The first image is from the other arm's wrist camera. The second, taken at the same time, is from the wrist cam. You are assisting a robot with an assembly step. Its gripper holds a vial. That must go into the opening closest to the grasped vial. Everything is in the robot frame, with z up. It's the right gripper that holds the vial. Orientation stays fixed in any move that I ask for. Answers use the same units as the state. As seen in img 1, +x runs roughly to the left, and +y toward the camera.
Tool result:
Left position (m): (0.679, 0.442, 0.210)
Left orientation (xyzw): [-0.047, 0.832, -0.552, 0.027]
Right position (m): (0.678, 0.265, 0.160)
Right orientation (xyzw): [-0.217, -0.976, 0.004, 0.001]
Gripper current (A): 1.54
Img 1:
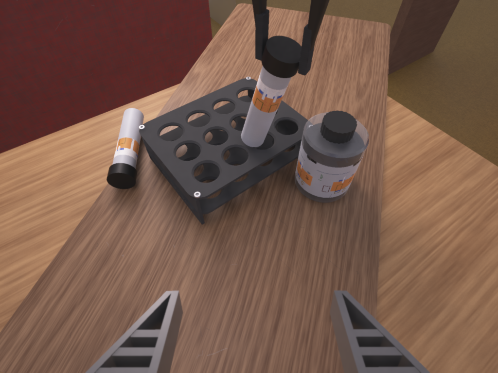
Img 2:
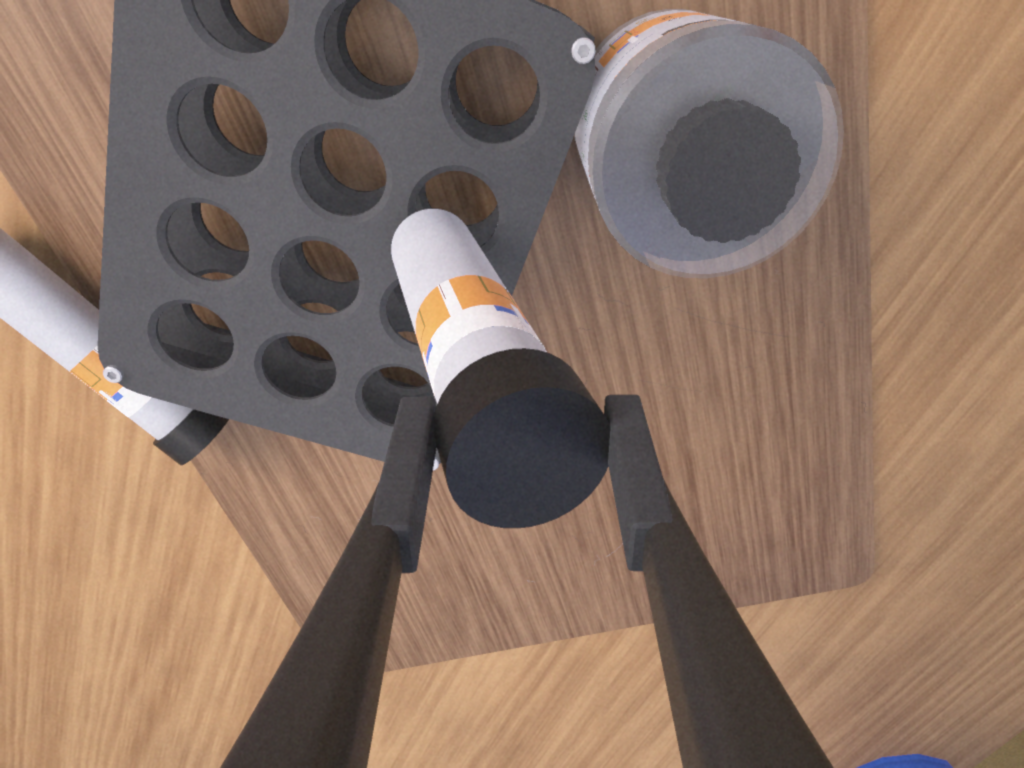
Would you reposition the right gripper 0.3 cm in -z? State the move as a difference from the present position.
(0.000, 0.000, -0.003)
